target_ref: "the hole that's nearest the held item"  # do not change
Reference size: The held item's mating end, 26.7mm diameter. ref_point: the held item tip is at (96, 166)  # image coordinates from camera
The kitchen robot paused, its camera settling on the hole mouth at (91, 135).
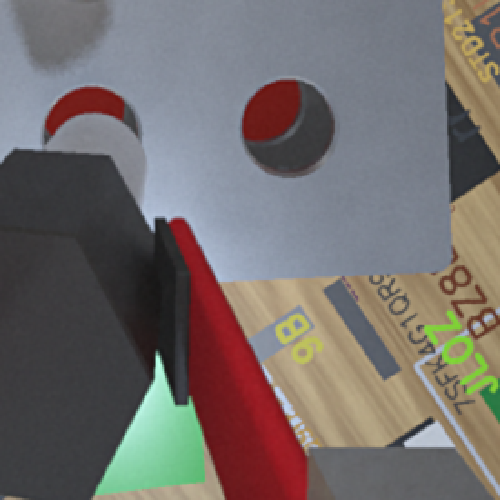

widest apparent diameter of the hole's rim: 96 px
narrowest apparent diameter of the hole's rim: 94 px
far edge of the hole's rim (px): (105, 180)
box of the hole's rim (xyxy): [44, 87, 138, 182]
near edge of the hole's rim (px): (77, 89)
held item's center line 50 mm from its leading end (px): (59, 249)
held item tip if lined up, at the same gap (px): (103, 172)
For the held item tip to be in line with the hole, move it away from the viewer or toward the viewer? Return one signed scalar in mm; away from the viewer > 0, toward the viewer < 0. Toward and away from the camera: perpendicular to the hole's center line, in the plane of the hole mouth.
2.0
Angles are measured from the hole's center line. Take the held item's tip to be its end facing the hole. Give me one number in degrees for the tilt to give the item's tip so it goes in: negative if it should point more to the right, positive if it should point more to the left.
+13°
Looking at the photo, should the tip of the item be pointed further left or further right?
It should be pointed further left.
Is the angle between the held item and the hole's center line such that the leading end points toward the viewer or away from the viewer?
away
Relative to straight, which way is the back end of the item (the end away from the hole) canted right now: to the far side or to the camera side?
Camera side
